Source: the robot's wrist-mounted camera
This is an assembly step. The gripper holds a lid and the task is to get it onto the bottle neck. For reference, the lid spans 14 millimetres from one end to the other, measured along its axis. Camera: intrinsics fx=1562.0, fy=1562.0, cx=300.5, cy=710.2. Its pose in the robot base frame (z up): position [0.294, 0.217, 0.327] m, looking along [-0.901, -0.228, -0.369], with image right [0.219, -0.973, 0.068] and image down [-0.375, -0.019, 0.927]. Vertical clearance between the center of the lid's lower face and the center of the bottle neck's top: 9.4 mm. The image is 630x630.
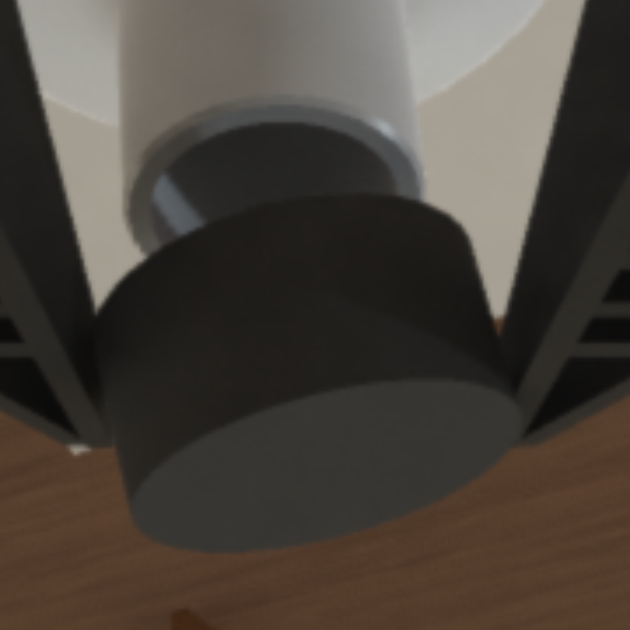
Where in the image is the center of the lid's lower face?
(282, 303)

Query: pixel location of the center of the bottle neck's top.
(275, 211)

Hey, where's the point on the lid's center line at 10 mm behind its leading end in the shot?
(313, 423)

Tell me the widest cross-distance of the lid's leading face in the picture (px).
391 px

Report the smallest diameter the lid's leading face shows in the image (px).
183 px

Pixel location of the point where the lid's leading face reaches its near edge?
(280, 197)

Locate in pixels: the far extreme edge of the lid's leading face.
(284, 385)

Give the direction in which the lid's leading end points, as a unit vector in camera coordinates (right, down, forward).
[-0.23, -0.95, 0.22]

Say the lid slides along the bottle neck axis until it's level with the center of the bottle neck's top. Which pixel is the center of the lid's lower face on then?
(275, 202)

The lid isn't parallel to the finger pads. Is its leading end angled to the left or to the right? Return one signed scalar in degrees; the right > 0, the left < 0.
-13

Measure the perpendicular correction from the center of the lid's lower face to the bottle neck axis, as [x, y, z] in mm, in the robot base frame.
[-1.0, -0.2, 0.0]

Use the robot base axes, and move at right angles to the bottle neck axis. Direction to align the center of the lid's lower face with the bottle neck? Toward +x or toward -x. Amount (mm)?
-x, 1 mm

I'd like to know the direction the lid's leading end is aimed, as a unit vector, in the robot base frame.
[0.11, 0.19, -0.97]

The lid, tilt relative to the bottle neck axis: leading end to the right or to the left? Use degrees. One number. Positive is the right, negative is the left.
-9

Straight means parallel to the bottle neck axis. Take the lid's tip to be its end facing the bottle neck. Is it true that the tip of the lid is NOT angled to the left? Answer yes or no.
no

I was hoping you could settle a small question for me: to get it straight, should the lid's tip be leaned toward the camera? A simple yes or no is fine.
No

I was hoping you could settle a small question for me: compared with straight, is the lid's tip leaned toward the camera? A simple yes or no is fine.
Yes

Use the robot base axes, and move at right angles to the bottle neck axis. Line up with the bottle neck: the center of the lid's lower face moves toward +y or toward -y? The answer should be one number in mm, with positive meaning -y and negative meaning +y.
0

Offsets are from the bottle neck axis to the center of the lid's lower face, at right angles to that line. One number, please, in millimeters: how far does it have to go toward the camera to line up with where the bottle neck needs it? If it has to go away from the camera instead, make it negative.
-1 mm

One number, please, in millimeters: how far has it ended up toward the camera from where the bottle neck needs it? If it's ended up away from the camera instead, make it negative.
+1 mm
